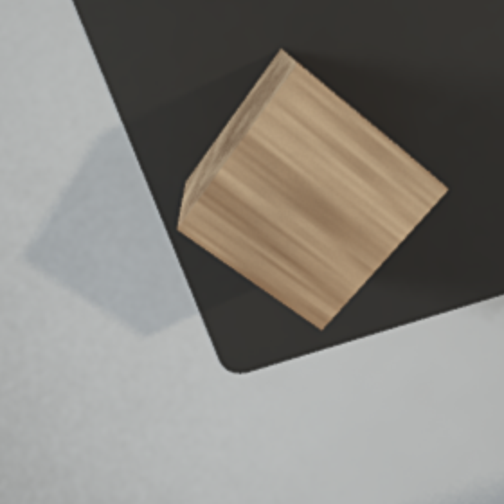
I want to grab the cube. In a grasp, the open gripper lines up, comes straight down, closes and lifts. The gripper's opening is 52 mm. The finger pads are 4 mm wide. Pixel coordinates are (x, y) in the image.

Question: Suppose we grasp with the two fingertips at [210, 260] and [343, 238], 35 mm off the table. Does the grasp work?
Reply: No
